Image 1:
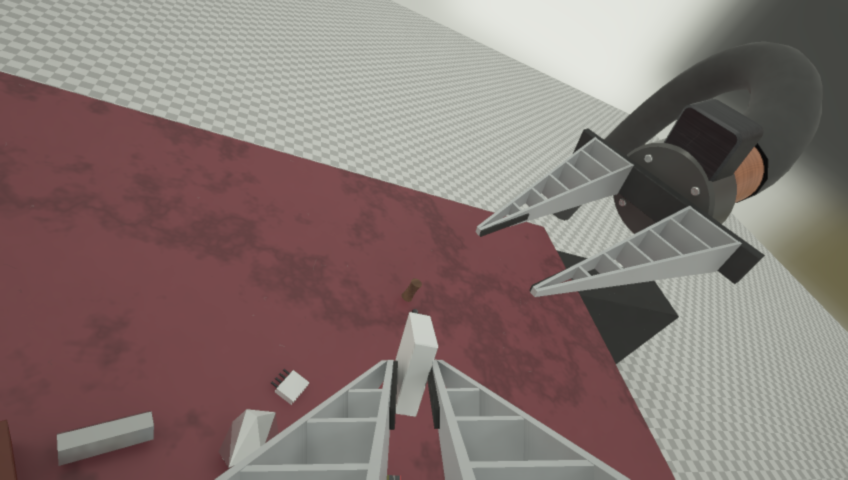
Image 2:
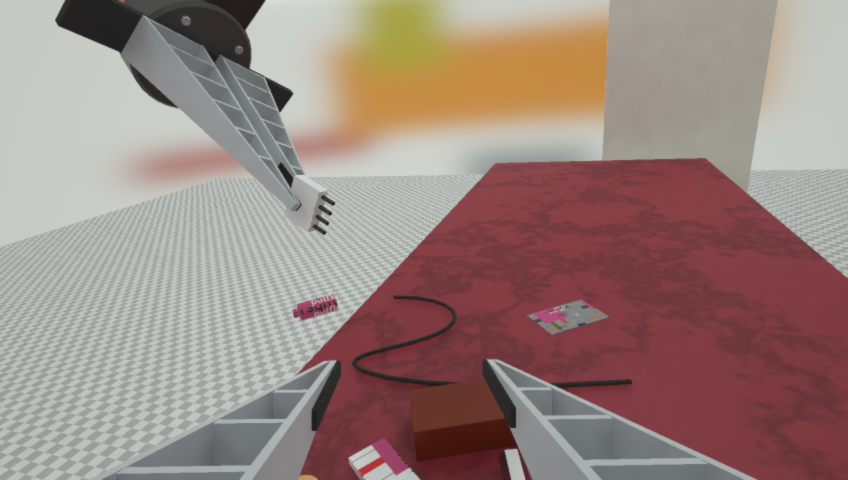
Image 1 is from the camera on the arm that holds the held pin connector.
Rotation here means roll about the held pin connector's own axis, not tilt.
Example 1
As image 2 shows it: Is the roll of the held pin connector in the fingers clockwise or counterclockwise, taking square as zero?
counterclockwise
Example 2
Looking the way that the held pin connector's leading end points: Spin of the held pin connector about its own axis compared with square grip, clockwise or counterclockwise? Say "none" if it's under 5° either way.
clockwise
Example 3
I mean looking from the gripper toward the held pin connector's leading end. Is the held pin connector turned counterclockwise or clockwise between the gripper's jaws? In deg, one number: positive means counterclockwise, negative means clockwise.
-15
